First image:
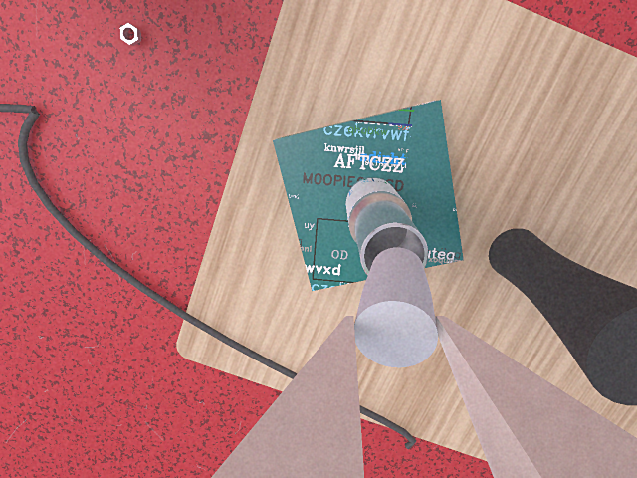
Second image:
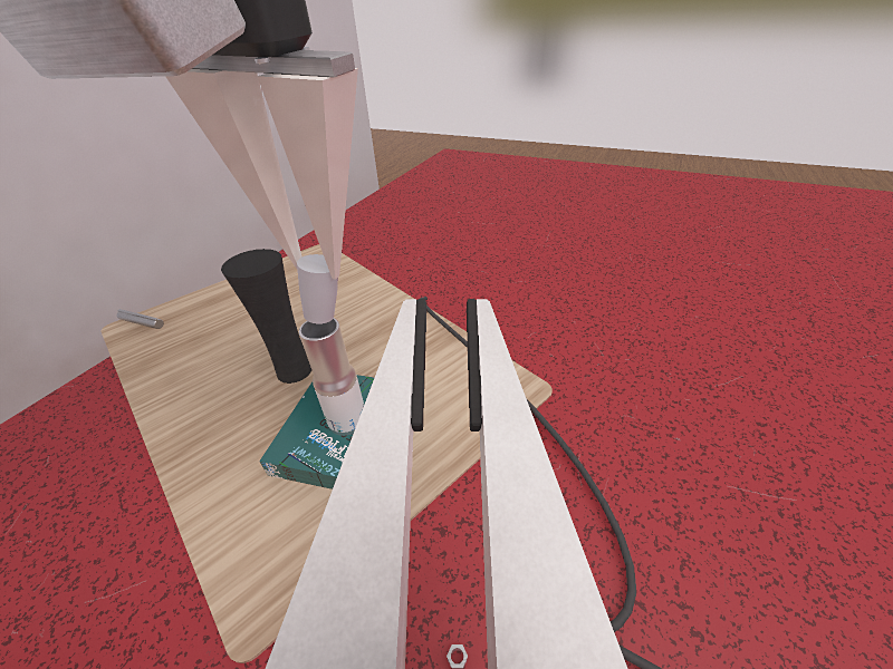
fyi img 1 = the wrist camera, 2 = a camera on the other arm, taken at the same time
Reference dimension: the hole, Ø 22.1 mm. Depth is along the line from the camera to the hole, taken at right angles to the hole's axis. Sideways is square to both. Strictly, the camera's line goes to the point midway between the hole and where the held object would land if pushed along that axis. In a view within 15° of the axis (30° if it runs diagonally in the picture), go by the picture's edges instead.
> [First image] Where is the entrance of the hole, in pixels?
x=394, y=255

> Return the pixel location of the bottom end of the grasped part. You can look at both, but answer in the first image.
x=397, y=270

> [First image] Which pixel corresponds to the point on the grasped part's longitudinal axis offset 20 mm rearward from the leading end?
x=396, y=302

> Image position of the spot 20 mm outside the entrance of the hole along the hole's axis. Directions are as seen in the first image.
x=403, y=276

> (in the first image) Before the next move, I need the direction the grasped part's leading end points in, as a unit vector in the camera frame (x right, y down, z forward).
[0.19, -0.43, 0.88]

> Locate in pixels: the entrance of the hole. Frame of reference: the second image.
x=318, y=327

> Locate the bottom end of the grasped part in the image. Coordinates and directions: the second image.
x=318, y=315

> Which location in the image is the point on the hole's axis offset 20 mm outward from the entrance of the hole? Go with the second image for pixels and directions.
x=310, y=301

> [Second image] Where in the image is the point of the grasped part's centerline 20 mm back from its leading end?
x=318, y=287

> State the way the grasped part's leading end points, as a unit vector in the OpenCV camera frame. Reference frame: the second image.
[-0.17, 0.80, 0.58]

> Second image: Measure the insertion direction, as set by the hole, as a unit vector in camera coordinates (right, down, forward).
[0.04, 0.77, 0.64]

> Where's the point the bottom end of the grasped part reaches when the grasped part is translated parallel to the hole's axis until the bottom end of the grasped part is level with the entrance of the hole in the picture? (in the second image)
x=321, y=324

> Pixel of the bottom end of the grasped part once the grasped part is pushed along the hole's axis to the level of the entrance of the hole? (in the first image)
x=394, y=262

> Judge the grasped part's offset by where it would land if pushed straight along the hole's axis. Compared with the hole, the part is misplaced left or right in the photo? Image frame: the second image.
Right

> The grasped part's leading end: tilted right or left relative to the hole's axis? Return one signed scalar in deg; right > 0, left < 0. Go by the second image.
-13

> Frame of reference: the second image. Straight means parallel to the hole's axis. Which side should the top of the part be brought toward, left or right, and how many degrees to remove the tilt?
Left, 13°

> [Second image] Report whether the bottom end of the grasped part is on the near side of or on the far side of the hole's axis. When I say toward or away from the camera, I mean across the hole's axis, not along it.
far side

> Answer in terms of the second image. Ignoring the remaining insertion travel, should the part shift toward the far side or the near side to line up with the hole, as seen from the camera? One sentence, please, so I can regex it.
It should shift toward the near side.

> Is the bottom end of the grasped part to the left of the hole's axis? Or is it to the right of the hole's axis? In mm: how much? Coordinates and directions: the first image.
1.0 mm left

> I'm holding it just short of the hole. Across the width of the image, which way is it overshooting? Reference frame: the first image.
To the left.
